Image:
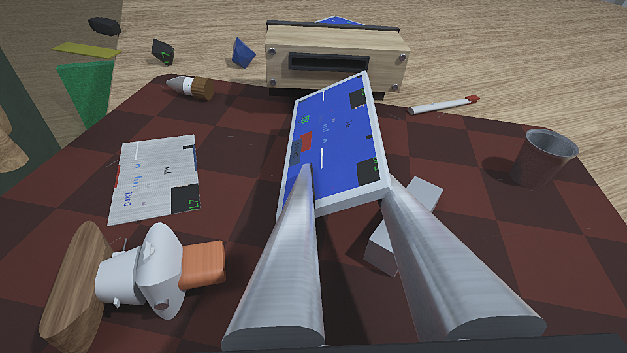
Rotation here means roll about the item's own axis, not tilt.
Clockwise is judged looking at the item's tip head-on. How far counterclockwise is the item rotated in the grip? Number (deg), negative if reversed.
-27
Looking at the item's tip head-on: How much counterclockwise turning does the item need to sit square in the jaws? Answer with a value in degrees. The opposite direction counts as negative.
27
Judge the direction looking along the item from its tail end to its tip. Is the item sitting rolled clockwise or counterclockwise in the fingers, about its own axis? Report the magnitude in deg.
Counterclockwise, 27°
